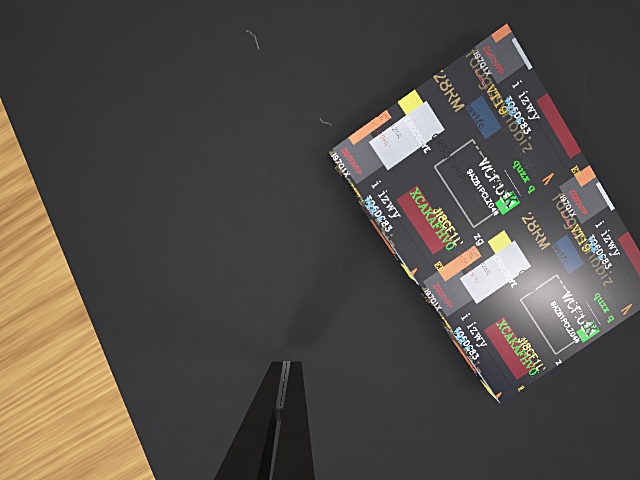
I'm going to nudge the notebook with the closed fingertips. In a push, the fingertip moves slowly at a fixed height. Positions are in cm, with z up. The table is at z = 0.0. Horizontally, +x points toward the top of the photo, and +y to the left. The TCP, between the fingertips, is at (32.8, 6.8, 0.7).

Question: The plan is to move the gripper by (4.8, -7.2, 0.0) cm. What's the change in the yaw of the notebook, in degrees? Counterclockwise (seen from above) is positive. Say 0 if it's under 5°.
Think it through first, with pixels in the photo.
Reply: The push goes from (287, 366) to (450, 258).
In the photo, it goes mostly right.
The center of mass is at (495, 225).
The push's line passes through the center of mass.
Pushing right, through the center of mass, slides it with almost no turn.
Answer: 0
